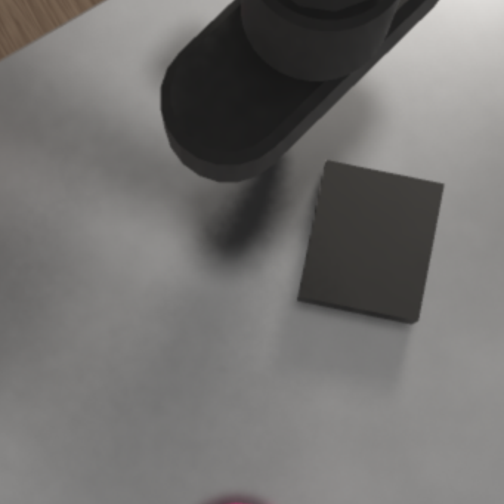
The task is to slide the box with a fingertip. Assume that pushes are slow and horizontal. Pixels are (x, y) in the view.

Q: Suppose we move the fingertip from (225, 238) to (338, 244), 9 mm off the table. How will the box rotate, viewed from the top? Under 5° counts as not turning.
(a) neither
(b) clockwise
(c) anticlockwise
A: a
